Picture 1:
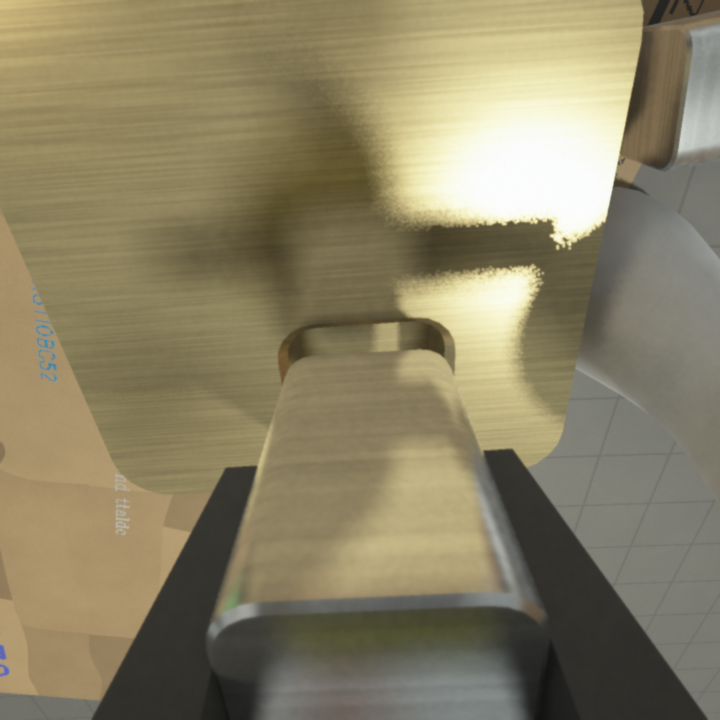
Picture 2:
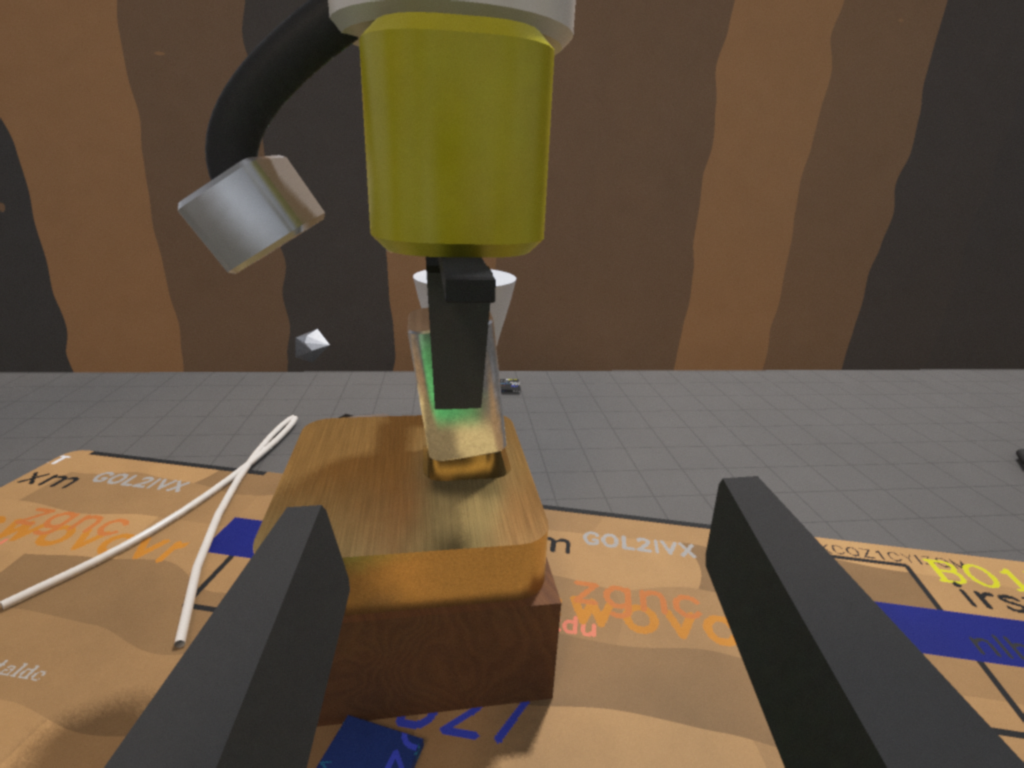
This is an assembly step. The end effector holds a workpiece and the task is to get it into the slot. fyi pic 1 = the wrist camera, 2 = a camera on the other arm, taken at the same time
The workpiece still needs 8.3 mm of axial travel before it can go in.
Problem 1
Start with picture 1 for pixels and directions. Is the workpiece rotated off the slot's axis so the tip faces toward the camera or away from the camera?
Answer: away
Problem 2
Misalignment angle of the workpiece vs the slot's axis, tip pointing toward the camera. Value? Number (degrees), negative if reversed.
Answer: -7.4
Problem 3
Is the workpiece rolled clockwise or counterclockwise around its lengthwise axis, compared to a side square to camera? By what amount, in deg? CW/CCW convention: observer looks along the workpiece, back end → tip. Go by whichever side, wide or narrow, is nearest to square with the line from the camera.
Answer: counterclockwise, 1.1°
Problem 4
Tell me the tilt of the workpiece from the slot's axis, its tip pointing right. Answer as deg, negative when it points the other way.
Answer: 1.2
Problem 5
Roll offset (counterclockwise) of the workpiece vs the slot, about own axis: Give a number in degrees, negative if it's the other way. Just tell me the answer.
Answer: -0.1
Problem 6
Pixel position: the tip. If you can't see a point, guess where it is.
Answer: [370, 423]
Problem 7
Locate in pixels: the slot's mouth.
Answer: [369, 396]
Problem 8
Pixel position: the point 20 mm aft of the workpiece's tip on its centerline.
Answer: [373, 497]
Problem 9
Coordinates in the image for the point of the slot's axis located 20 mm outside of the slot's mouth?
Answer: [375, 469]
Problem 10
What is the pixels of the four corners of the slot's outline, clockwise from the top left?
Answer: [282, 335], [447, 323], [443, 448], [302, 457]
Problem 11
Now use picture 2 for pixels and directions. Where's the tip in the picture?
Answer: [466, 438]
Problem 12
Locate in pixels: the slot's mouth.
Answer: [465, 457]
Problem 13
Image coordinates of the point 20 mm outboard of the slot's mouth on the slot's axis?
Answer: [465, 410]
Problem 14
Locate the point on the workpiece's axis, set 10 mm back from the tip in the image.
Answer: [463, 415]
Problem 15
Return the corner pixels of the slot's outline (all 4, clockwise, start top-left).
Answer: [426, 440], [498, 437], [508, 475], [427, 479]
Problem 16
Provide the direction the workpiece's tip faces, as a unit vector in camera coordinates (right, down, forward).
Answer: [0.09, 0.91, 0.41]
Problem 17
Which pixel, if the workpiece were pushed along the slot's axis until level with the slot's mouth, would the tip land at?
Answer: [466, 457]
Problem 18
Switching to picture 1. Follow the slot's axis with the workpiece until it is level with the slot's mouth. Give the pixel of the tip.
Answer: [368, 396]
